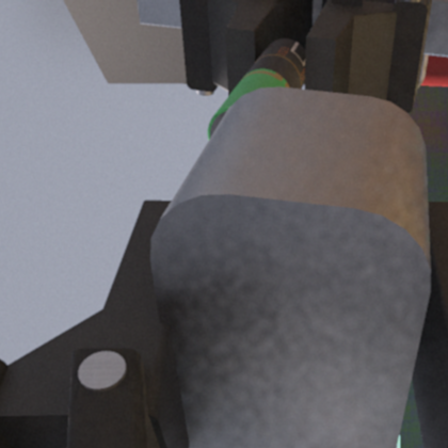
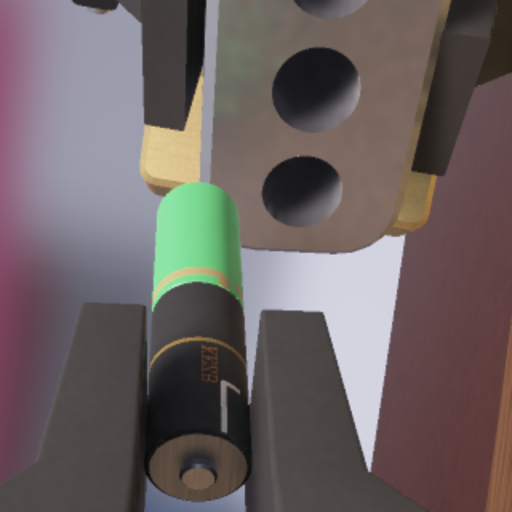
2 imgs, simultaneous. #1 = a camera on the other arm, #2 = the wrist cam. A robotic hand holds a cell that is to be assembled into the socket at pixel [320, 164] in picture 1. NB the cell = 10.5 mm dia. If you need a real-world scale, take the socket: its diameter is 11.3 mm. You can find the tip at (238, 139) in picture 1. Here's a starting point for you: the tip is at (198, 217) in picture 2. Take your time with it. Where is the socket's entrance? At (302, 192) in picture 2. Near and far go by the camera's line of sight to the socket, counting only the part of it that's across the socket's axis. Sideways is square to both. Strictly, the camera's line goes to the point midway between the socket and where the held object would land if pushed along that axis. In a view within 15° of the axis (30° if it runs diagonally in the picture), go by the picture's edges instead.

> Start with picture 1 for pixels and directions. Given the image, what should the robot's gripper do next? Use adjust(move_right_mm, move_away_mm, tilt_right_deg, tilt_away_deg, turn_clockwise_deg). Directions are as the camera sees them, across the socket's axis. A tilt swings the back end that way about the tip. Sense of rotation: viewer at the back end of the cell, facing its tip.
adjust(12.7, -7.1, -2, -2, 0)
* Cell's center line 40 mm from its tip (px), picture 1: (283, 69)
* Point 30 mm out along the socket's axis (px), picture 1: (339, 91)
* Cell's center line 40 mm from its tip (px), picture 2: (198, 439)
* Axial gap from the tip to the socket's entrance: 0.0110 m
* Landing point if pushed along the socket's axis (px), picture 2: (199, 170)
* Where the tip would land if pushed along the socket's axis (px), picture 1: (222, 169)
